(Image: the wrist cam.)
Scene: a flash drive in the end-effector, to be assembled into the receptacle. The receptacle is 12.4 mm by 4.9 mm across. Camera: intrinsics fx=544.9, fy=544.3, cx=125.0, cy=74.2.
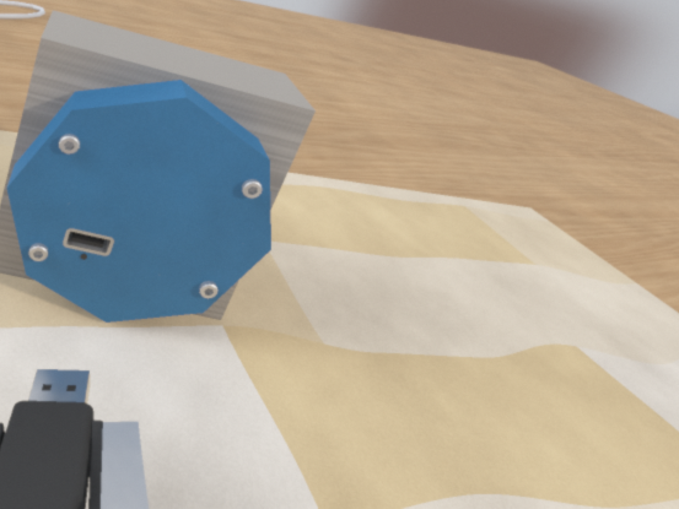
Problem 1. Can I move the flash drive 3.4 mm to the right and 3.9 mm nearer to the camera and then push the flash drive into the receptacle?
Not yet. Swing the flash drive's rear end 5° to the right and 10° further from the camera, pivoting on its tip. Twist it 16° clockwise, as seen from its rear end. Then make that move, and slide it straight in.
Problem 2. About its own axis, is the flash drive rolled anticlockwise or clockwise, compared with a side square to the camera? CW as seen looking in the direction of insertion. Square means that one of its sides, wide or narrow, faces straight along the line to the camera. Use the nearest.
anticlockwise
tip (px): (63, 377)
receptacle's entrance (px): (88, 242)
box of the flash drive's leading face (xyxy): [36, 368, 90, 387]
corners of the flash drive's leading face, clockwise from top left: (36, 368), (89, 369), (90, 387), (37, 385)
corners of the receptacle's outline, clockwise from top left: (70, 230), (110, 240), (106, 253), (66, 244)
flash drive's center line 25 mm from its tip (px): (41, 479)
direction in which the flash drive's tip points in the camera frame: [0.05, -0.18, 0.98]
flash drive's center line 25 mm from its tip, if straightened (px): (51, 498)
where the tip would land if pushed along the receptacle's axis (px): (76, 252)
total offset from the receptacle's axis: 5.1 mm
